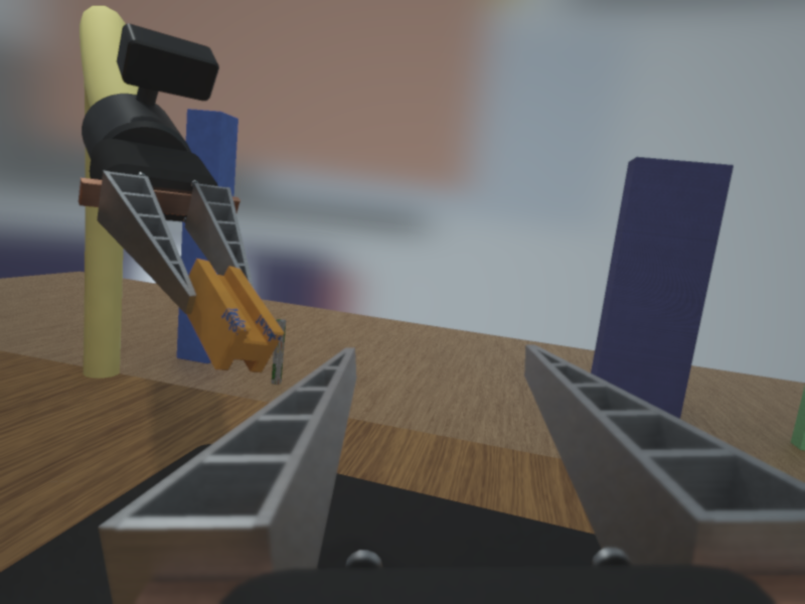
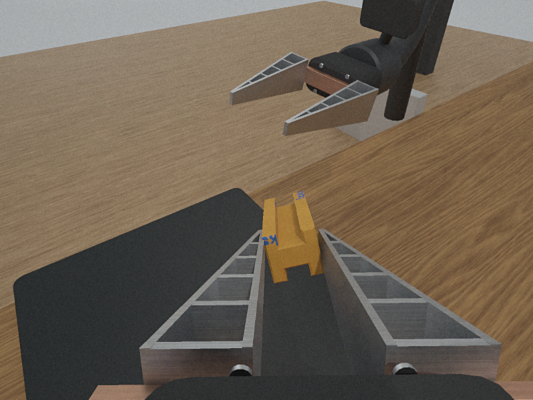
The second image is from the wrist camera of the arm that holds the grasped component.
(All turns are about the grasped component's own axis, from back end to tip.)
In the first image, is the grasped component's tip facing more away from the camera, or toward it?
Toward
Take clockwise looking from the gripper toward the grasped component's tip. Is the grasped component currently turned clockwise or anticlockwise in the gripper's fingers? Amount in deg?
Anticlockwise, 13°
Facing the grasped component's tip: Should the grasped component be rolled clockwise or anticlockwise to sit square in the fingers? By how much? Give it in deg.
Anticlockwise, 13°
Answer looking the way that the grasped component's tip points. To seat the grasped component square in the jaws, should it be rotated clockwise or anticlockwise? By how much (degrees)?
Clockwise, 13°
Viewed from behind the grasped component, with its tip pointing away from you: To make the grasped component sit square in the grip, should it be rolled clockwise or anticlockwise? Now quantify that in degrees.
Clockwise, 13°
